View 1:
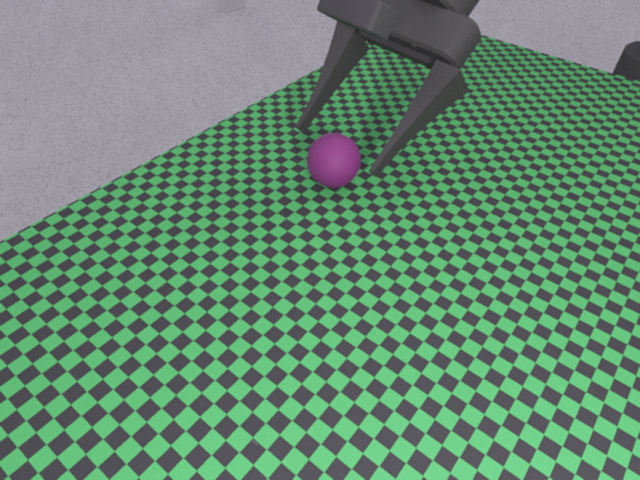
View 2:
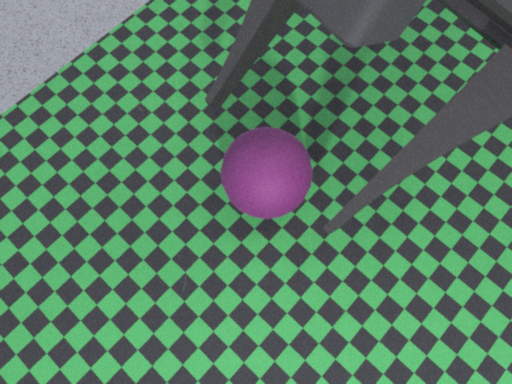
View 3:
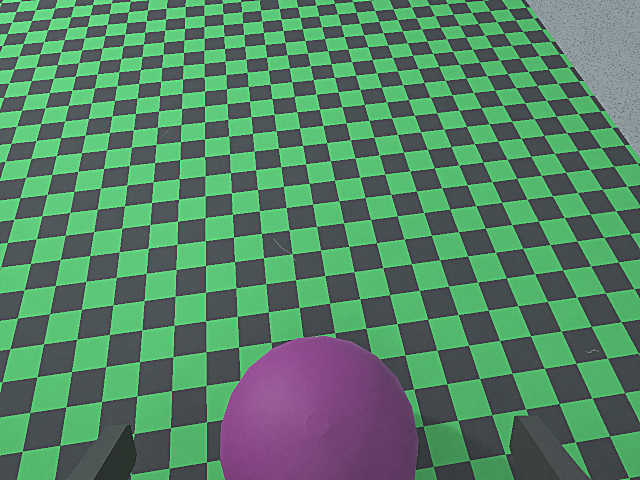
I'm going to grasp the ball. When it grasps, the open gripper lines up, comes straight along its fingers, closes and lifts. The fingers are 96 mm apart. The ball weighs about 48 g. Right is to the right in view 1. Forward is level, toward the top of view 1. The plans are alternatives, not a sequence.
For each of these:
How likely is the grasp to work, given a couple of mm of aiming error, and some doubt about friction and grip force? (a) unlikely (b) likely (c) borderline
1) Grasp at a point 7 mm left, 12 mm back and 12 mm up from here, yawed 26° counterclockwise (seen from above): a
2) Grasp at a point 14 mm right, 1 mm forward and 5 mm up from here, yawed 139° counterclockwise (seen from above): c
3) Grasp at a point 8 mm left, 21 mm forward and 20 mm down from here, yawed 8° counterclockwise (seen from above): a
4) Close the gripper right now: b
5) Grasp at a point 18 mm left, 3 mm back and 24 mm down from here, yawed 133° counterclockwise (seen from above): a
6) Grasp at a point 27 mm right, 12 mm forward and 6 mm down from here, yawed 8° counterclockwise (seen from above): a
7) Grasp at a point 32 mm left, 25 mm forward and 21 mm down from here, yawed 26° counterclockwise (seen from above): a
